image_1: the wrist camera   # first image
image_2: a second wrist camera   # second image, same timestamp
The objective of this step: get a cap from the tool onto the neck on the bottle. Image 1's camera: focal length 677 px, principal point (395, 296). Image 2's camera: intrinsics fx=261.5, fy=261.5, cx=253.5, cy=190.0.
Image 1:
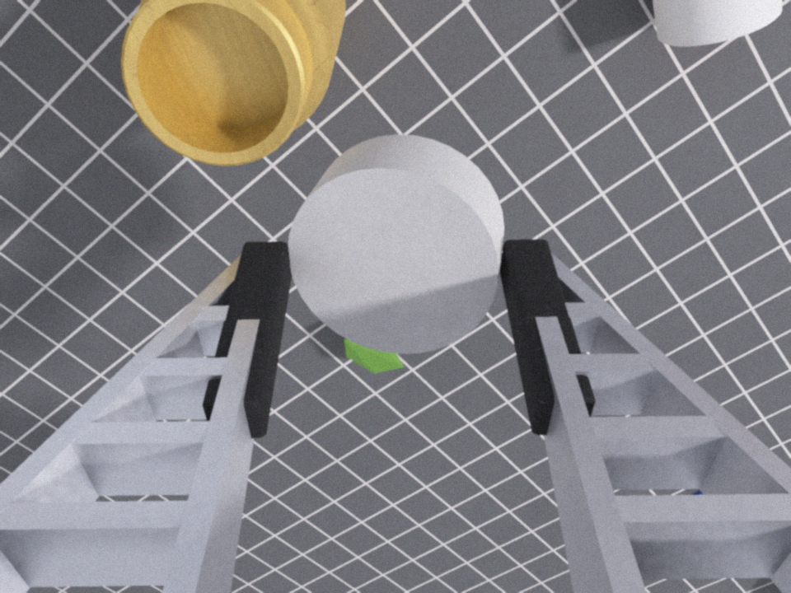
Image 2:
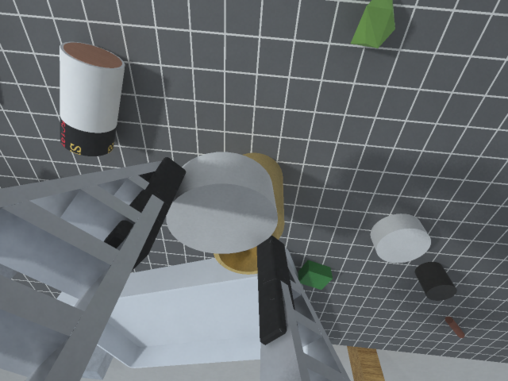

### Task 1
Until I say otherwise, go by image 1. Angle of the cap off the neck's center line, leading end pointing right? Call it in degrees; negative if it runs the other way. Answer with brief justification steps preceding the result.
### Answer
Leading end at (406, 227)
10 mm back along its center line: (396, 254)
If it were straight, that would be at (408, 255)
The difference has a component of 11.5 px left
At about 5.91 px/mm, that's 11.5 / 5.91 = 1.9 mm
Its rear end leans asin(1.9 / 10) = 11° that way, so its leading end points right
So: 11
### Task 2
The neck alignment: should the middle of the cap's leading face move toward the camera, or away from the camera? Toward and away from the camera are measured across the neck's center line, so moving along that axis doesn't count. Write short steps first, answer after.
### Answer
Image 1: leading end at (406, 227), neck at (213, 82)
Image 2: leading end at (223, 191), neck at (245, 255)
Let g be the gap along the axis, d the offset away from image 1's camera, and s the offset to the right in image 1
s ≈ 37.5 mm
In image 1 it looks -0.6 mm out along the axis: 0.37 g + 0.84 d - 0.39 s = -0.6
In image 2 it looks -21.0 mm out along the axis: 0.77 g - 0.38 d - 0.51 s = -21.0
Solving: g = 4.8 mm, d = 14.6 mm
So: Toward
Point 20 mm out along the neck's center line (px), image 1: (182, 125)
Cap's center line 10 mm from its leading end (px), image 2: (223, 212)
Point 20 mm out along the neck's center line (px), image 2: (240, 294)
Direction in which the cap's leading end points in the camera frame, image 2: [-0.07, -0.70, 0.71]
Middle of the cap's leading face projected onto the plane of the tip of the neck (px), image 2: (226, 183)
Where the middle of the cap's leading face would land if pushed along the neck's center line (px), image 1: (406, 214)
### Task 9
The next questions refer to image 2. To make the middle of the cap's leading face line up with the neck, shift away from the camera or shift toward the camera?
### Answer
Away
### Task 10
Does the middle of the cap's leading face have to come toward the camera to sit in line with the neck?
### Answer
No
